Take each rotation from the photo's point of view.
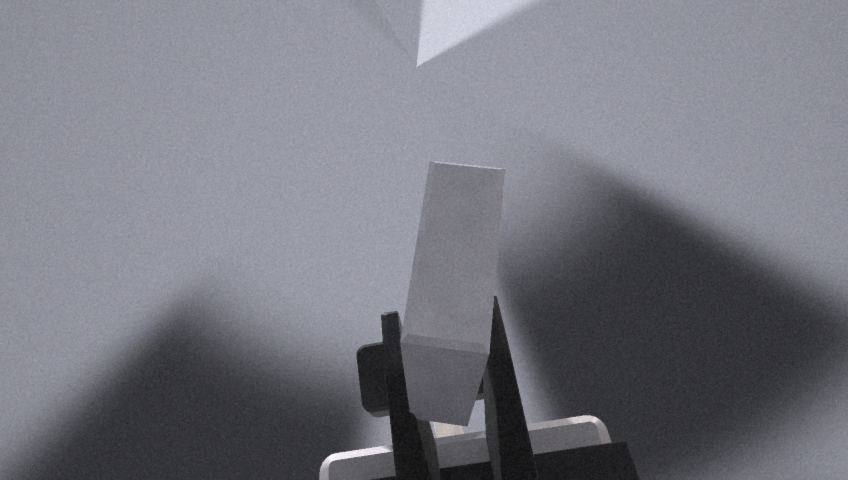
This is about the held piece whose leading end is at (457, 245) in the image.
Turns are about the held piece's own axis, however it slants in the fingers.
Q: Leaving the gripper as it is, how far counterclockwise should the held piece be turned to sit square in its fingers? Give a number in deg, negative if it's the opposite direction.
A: 15.5
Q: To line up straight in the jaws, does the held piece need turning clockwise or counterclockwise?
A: counterclockwise
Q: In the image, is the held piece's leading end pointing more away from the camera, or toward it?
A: toward
